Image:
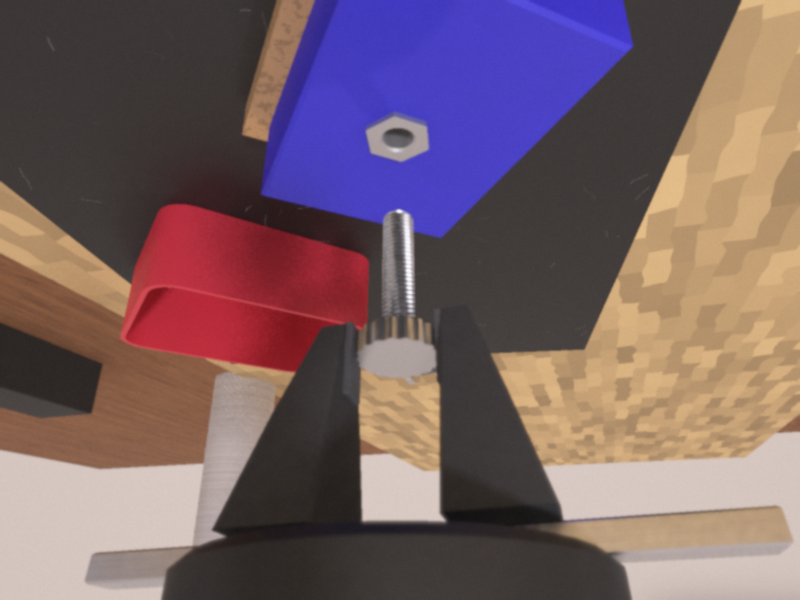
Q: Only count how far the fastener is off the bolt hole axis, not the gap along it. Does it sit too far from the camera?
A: No.
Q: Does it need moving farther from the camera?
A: Yes.
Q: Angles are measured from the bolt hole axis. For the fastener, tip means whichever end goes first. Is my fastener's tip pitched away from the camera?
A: Yes.
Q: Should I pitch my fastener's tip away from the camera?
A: No.
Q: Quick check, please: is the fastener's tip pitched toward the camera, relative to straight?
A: No
